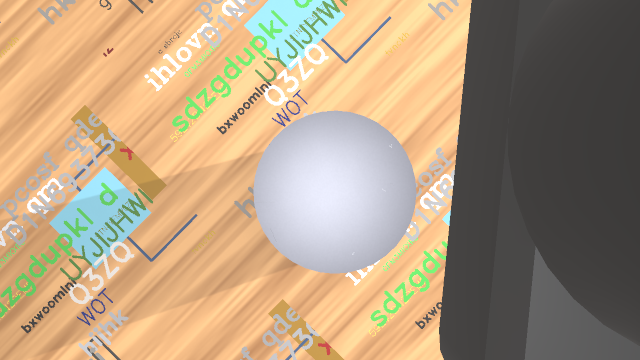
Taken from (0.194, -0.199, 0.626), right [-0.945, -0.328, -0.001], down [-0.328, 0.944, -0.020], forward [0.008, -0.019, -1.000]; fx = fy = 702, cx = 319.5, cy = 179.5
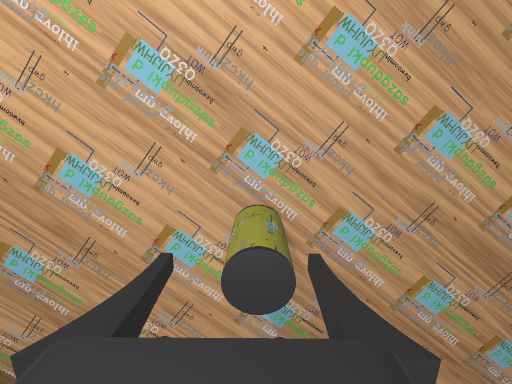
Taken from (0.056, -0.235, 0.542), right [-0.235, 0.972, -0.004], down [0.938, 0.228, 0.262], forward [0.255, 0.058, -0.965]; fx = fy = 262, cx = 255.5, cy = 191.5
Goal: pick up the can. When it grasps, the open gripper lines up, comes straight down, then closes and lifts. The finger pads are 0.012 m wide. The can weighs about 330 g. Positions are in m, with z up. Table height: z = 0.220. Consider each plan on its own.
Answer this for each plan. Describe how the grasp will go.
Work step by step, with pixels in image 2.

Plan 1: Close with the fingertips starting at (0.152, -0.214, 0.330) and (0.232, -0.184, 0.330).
Open fingertips: (255, 236) and (265, 317)
Their height above the table: 0.110 m
Way in: clear.
The fingers overlap it by 0.012 m from their tips.
Width at the pads: 0.066 m
Once gripped, the pads press on it head-on.
Weight: about 330 g
Center of mass: (258, 250), 0.002 m horizontally from the middle of where it's gripped
The pads can hold that.
Answer: It's held firmly, and lifts cleanly.

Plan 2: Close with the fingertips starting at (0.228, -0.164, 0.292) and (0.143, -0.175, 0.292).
Open fingertips: (282, 293) and (294, 221)
Their height above the table: 0.072 m
Way in: clear.
The fingers overlap it by 0.050 m from their tips.
They meet a corner or a slope.
That's too steep for friction to hold.
Answer: It slips out as the fingers close.

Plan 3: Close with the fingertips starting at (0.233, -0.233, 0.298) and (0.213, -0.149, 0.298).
Open fingertips: (220, 288) and (300, 288)
Their height above the table: 0.078 m
Way in: clear.
The fingers overlap it by 0.044 m from their tips.
They meet a corner or a slope.
That's too steep for friction to hold.
Answer: It slips out as the fingers close.

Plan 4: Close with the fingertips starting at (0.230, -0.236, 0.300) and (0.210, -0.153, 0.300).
Open fingertips: (217, 285) and (298, 286)
Their height above the table: 0.080 m
Way in: clear.
The fingers overlap it by 0.042 m from their tips.
They meet a corner or a slope.
That's too steep for friction to hold.
Answer: It slips out as the fingers close.

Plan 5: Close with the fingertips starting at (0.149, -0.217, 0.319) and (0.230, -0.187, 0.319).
Open fingertips: (252, 227) and (262, 306)
Their height above the table: 0.099 m
Way in: clear.
The fingers overlap it by 0.023 m from their tips.
Width at the pads: 0.065 m
Once gripped, the pads press on it head-on.
Weight: about 330 g
Center of mass: (258, 250), 0.001 m horizontally from the middle of where it's gripped
The pads can hold that.
Answer: It's held firmly, and lifts cleanly.

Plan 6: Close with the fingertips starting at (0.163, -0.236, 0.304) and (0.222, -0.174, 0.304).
Open fingertips: (230, 230) and (276, 293)
Their height above the table: 0.084 m
Way in: clear.
The fingers overlap it by 0.038 m from their tips.
Width at the pads: 0.065 m
Once gripped, the pads press on it head-on.
Weight: about 330 g
Center of mass: (258, 250), 0.005 m horizontally from the middle of where it's gripped
The pads can hold that.
Answer: It's held firmly, and lifts cleanly.
